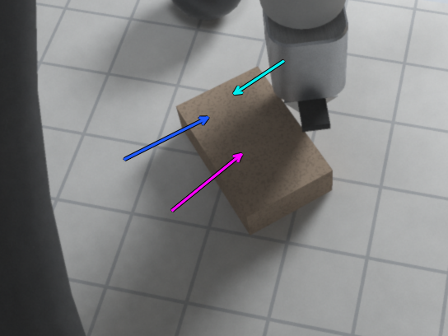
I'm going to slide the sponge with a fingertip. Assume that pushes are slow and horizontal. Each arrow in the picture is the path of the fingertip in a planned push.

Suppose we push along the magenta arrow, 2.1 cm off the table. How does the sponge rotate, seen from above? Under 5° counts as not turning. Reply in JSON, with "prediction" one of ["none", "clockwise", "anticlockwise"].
{"prediction": "none"}
